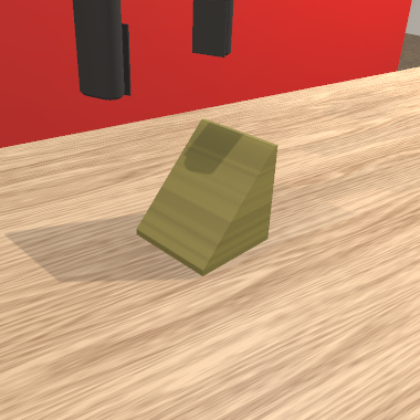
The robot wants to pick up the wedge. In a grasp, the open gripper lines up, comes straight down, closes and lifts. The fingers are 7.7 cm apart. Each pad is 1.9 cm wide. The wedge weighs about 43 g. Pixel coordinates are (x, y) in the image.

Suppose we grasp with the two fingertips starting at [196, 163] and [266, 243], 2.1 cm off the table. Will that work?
Yes
